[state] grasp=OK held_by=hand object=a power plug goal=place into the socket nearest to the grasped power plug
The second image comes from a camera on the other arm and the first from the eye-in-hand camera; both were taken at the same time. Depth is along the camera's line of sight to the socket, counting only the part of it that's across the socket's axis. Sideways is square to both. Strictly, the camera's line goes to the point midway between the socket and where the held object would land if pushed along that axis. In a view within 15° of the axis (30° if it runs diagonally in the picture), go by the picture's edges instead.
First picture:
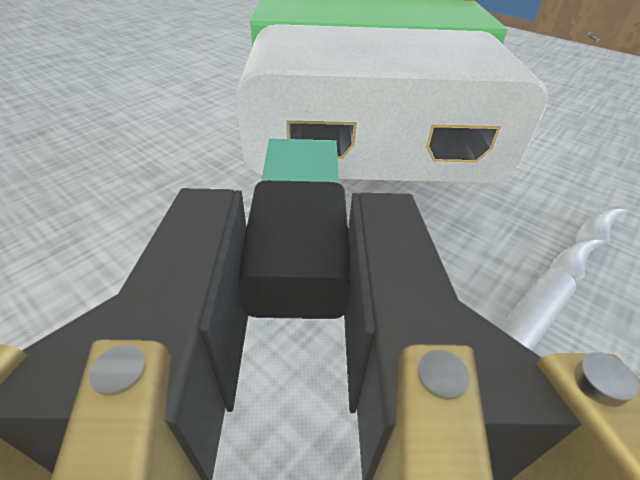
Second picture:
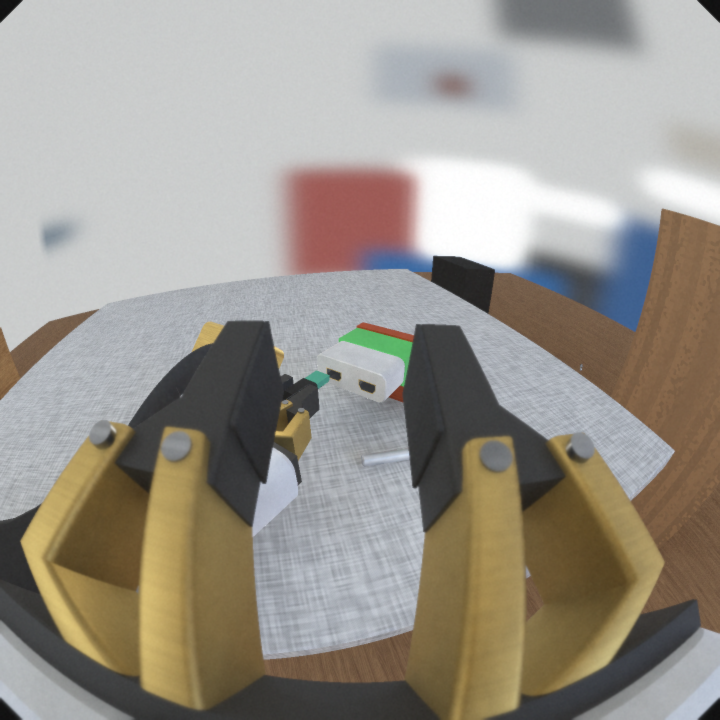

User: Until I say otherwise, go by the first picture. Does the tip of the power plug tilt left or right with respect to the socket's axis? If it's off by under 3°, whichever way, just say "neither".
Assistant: neither
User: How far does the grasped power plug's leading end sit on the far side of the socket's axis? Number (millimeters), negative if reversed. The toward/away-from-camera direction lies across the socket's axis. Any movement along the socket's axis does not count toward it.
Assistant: -1.7
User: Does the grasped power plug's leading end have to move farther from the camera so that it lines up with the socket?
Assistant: Yes
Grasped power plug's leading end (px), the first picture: (302, 155)
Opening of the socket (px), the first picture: (321, 140)
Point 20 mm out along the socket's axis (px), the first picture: (321, 189)
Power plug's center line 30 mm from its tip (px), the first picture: (297, 251)
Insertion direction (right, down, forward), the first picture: [0.00, -0.69, 0.72]
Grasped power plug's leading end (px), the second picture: (323, 376)
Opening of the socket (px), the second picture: (333, 374)
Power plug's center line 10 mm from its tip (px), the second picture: (315, 381)
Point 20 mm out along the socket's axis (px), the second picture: (319, 385)
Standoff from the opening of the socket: 9.6 mm
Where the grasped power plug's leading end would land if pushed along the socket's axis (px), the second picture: (330, 371)
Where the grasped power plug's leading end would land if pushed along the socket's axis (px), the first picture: (303, 133)
